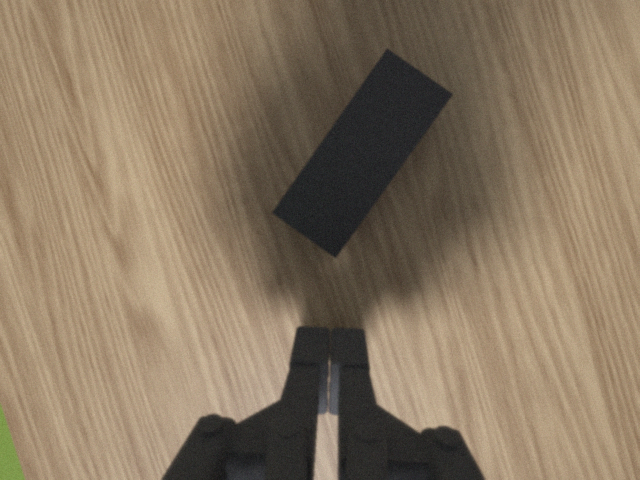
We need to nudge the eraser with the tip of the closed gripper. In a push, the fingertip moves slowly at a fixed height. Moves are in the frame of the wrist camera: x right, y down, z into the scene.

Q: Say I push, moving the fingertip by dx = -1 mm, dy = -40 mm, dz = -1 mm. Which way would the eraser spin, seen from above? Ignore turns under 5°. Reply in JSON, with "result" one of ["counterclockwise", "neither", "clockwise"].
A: {"result": "clockwise"}

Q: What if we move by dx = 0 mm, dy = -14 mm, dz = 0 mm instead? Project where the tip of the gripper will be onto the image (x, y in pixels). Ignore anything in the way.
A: (329, 305)
